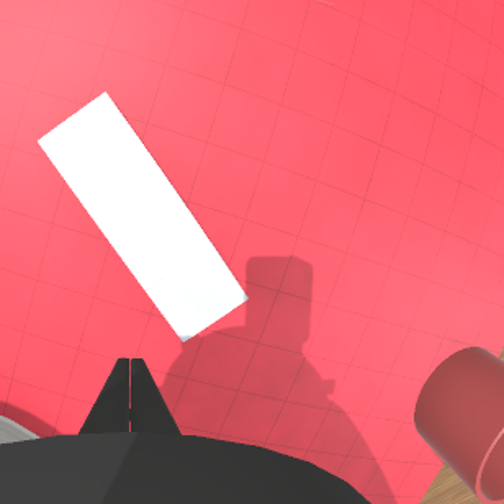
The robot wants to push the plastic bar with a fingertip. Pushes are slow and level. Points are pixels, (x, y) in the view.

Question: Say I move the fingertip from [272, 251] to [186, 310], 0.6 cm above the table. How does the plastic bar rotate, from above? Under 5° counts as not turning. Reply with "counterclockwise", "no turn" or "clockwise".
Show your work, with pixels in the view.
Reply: In the view, it goes mostly left.
The center of mass is at [145, 219].
The push's line passes below the center of mass.
Pushing left, below the center of mass, turns it clockwise.
Answer: clockwise
